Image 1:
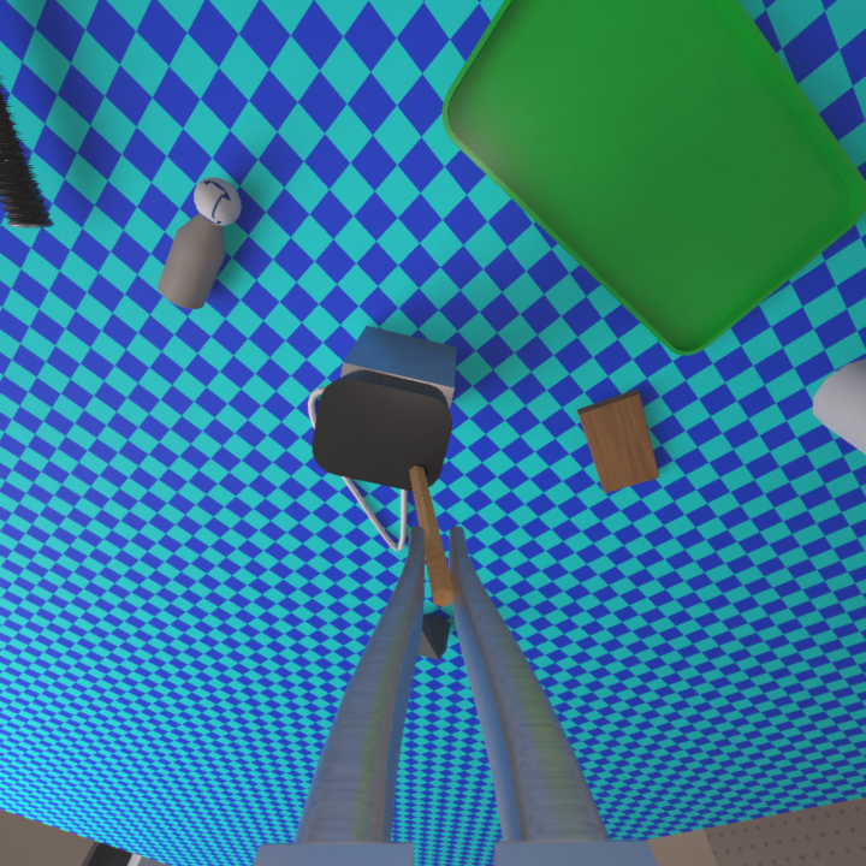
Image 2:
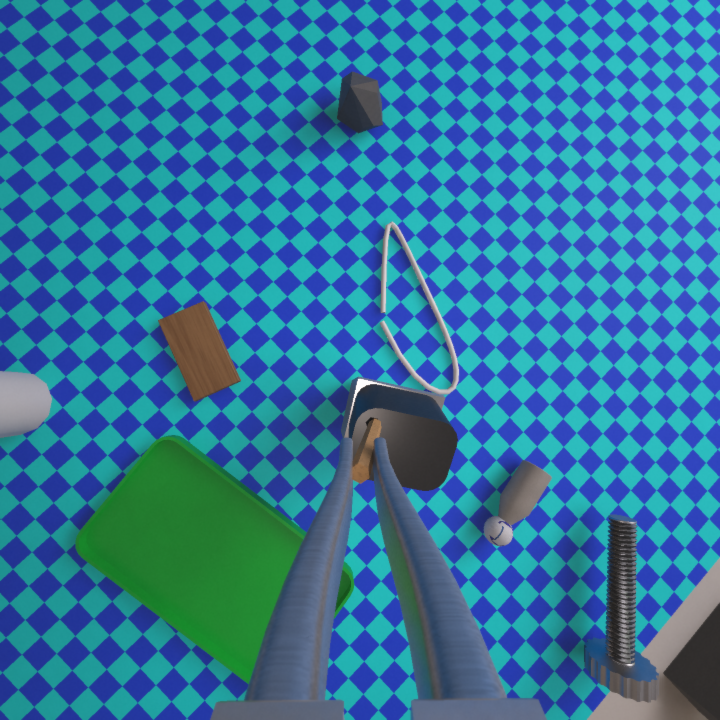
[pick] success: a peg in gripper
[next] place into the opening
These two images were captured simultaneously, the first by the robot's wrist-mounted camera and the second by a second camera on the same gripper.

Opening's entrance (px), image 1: (420, 472)
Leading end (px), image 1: (417, 472)
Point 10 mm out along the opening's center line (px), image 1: (419, 479)
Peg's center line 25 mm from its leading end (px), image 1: (423, 503)
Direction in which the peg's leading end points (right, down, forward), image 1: [-0.13, -0.41, 0.90]
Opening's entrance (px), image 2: (372, 423)
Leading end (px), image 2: (375, 424)
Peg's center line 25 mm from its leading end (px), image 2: (371, 436)
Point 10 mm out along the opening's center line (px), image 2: (373, 431)
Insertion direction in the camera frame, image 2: [-0.01, -0.24, 0.97]
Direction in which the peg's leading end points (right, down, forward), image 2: [0.12, -0.05, 0.99]
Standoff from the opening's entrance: 0.08 cm
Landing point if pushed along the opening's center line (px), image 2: (375, 424)
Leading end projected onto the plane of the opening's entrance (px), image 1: (417, 471)
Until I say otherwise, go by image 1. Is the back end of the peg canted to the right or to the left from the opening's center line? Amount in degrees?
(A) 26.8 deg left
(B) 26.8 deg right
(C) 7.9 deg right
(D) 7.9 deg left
C
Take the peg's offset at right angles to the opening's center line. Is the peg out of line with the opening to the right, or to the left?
left
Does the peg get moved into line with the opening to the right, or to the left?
right
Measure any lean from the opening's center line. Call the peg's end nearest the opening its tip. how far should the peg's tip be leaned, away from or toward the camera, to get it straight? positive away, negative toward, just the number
+10.2°
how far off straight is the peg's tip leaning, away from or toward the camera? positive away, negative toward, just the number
-10.2°
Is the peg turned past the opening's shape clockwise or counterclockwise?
clockwise
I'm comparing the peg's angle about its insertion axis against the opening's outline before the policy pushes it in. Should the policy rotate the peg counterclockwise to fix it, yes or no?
Yes.
